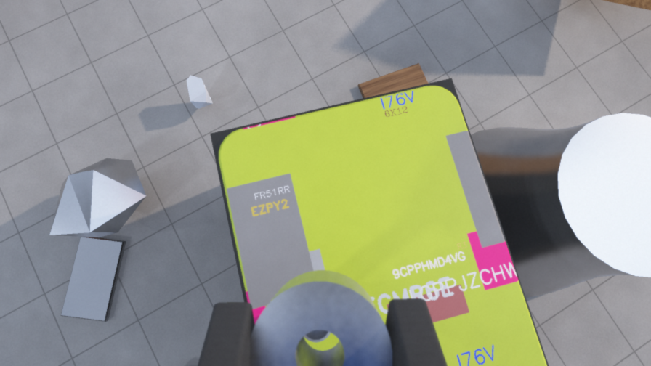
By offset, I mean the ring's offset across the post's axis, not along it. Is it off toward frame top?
No
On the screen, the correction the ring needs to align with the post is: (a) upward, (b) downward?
(a) upward
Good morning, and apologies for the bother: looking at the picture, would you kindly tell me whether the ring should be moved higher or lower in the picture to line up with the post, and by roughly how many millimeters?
Higher, by 0.6 mm
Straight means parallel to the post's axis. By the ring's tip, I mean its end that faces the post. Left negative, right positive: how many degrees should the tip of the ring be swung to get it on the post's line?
-3°
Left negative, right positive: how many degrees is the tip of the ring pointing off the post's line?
3°
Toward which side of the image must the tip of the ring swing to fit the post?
Left
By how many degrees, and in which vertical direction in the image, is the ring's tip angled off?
2° up
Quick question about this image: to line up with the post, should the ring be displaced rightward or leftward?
It should be displaced leftward.
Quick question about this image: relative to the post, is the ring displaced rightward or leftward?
It's displaced rightward.
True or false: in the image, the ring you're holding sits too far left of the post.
False
